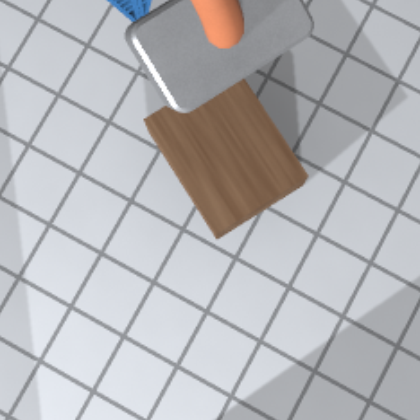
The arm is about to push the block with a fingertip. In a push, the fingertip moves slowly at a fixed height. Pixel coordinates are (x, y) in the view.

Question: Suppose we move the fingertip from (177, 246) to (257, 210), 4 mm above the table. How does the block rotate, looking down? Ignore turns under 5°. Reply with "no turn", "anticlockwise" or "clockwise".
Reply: anticlockwise
